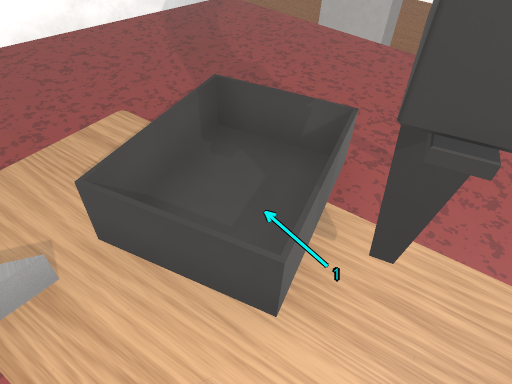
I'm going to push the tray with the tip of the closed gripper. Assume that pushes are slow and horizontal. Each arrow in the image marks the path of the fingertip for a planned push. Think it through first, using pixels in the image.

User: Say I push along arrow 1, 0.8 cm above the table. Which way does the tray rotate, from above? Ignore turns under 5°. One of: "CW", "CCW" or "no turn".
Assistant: Center of mass: [238, 177]
Path: [326, 265] to [266, 212]
The line of the push goes through the center of mass.
That leaves almost no lever to turn it.
Answer: no turn
